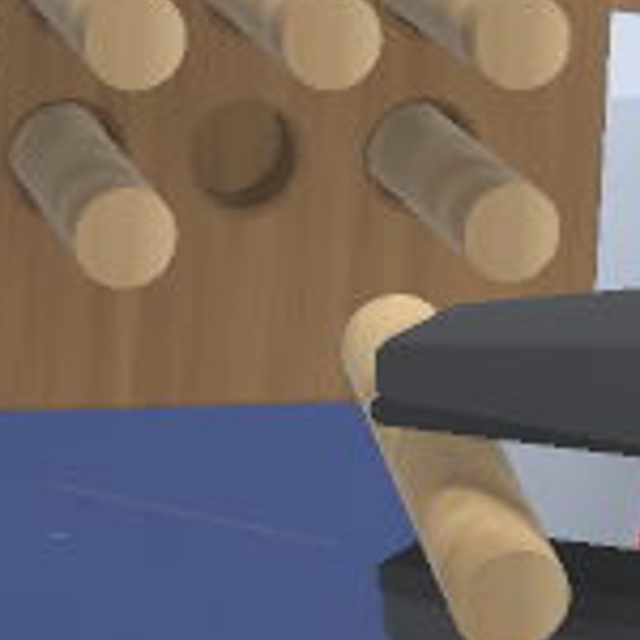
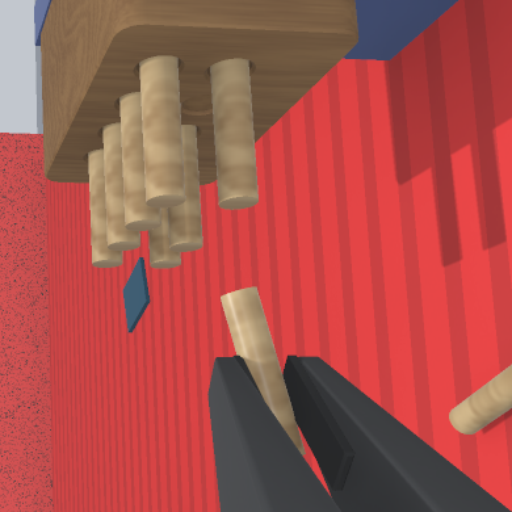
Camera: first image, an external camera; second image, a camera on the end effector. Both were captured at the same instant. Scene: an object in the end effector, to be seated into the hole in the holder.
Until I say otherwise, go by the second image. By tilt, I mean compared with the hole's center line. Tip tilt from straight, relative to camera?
5.5° toward the camera.
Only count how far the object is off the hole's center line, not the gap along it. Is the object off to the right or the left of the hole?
It's off to the right.
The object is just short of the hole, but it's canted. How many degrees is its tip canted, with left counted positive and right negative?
+11.8°
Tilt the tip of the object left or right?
Right
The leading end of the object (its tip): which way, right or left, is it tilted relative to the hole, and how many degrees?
Left, 11.8°
